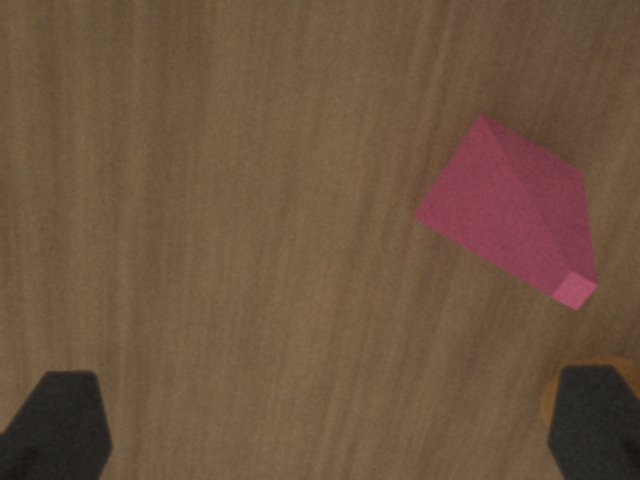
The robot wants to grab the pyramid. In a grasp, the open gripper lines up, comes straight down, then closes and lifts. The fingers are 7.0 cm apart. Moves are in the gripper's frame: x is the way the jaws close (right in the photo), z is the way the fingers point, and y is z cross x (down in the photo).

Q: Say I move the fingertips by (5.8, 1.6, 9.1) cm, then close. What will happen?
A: It's held firmly, and lifts cleanly.

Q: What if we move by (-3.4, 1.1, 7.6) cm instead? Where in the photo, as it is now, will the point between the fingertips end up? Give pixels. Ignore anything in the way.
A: (208, 257)

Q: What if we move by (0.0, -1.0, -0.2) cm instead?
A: (327, 363)

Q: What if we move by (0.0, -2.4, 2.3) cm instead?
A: (327, 210)

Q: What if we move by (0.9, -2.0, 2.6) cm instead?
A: (373, 225)

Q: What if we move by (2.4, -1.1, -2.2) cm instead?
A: (542, 460)
